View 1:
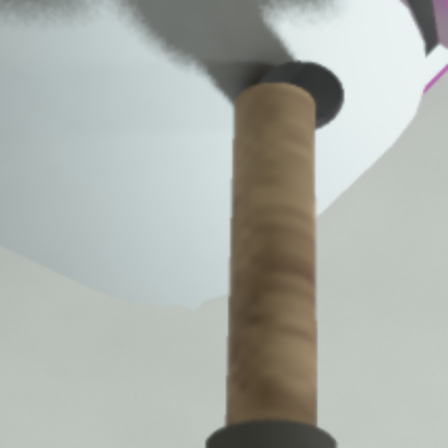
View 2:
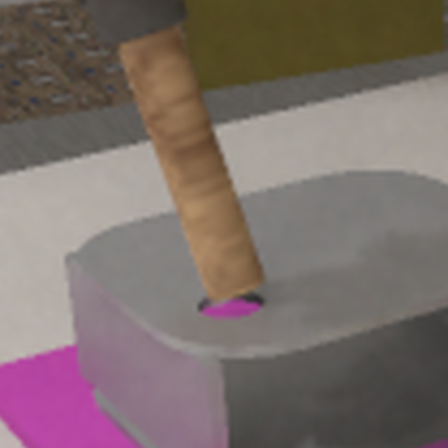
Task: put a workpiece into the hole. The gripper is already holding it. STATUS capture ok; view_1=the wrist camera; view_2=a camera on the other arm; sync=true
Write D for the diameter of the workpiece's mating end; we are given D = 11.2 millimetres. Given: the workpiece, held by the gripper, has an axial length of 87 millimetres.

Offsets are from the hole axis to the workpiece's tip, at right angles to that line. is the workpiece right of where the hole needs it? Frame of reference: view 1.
no
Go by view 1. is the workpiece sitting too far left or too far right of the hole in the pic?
too far left
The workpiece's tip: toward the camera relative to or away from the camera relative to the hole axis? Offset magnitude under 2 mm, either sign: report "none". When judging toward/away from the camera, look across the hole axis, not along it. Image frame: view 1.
none
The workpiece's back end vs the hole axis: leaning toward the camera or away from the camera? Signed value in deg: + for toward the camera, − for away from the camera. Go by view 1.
-16
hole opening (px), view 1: (300, 97)
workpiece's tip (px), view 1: (274, 107)
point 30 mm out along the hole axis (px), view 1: (303, 250)
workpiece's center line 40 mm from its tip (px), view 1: (271, 375)
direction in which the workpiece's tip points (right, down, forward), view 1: [0.02, -0.91, 0.41]
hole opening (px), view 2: (231, 304)
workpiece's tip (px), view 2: (237, 287)
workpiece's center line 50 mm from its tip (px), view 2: (143, 24)
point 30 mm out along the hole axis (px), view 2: (218, 146)
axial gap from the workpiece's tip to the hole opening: 2 mm
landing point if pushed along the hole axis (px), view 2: (237, 296)
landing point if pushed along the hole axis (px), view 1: (274, 99)
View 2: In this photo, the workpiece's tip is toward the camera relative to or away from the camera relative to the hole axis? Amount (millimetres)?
away, 3 mm
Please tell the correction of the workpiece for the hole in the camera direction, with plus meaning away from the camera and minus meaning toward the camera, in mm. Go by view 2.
-3 mm
